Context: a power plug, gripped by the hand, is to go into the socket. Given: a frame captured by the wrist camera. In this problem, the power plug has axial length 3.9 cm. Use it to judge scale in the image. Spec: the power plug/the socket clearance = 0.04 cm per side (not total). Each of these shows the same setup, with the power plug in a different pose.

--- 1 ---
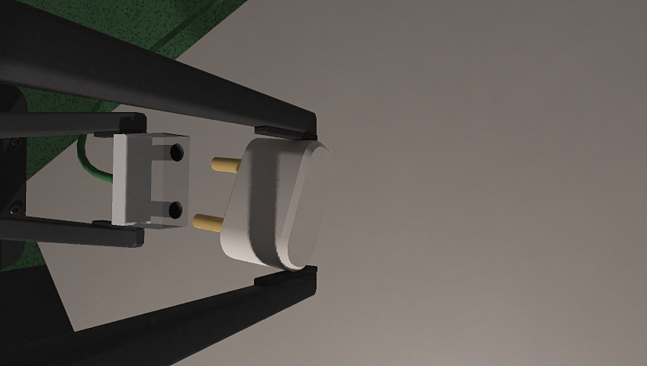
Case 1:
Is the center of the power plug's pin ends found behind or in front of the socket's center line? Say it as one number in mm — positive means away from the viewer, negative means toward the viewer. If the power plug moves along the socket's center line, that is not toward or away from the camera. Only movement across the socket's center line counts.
-0.2

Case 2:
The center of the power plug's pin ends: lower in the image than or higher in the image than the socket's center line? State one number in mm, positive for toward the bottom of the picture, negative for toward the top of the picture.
+2.9

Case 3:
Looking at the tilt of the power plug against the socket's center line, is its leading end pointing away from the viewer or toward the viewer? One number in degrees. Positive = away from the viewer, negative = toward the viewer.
+0.8

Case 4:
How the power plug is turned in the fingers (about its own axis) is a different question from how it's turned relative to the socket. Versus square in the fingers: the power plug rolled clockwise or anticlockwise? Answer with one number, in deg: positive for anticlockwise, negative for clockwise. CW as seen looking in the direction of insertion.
-18.8
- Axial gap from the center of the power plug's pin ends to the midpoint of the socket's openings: 13.1 mm

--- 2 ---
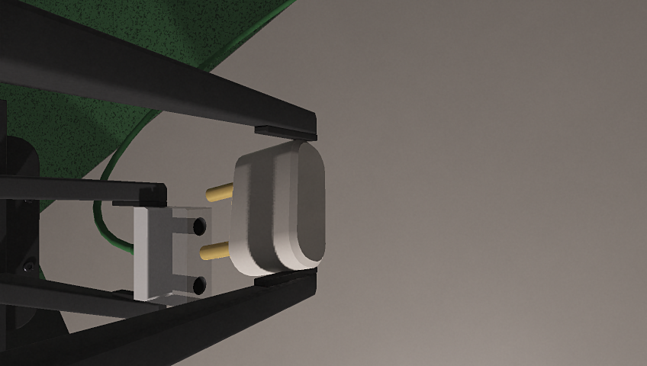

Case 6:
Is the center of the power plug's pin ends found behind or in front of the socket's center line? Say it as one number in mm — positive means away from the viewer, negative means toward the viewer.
-3.3

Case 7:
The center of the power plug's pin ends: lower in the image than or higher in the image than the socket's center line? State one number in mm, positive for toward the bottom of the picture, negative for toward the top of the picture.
-10.3

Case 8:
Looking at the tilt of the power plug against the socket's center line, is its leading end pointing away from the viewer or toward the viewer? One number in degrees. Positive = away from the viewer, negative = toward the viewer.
+1.9

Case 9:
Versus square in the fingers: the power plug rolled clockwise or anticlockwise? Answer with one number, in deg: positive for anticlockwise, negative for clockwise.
-19.7
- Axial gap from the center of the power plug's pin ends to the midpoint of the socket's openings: 4.4 mm

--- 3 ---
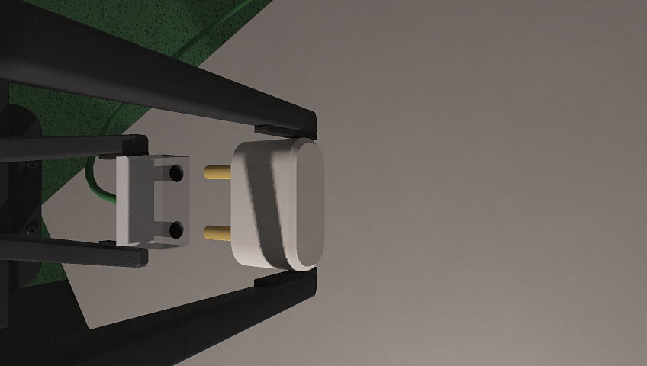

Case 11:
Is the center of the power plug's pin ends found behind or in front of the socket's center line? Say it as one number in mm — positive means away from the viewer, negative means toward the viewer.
0.0

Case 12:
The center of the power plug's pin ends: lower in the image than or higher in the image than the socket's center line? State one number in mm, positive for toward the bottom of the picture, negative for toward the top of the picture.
0.0

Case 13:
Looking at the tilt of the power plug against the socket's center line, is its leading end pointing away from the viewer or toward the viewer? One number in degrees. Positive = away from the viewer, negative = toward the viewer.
0.0

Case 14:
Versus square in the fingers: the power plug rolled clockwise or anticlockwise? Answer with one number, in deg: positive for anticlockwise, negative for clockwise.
0.0
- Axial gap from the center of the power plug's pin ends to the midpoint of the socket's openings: 14.2 mm
